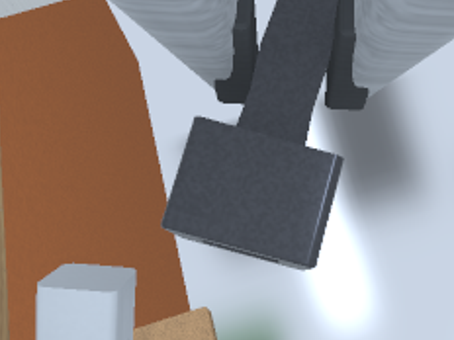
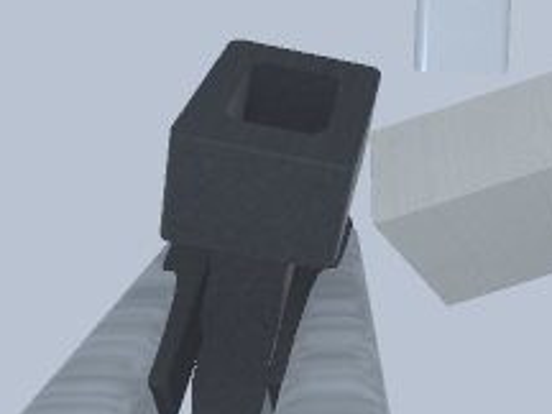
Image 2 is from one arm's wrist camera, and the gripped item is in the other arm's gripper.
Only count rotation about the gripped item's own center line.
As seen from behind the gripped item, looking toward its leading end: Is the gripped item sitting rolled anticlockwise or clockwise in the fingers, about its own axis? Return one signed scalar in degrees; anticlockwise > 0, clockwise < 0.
2

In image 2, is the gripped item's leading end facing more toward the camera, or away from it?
toward
